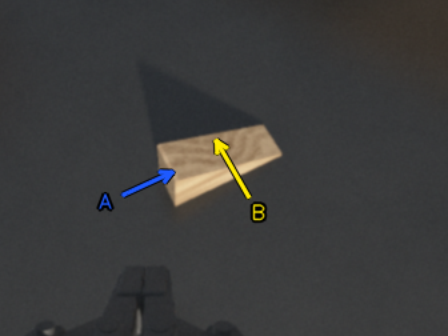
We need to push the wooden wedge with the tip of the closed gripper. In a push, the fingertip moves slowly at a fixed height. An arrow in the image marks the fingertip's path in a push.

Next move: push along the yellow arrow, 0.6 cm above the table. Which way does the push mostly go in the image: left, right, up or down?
up

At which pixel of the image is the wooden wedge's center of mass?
(207, 162)

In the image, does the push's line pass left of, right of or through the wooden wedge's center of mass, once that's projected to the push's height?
Right of it

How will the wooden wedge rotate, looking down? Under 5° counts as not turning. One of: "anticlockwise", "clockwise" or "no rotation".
anticlockwise
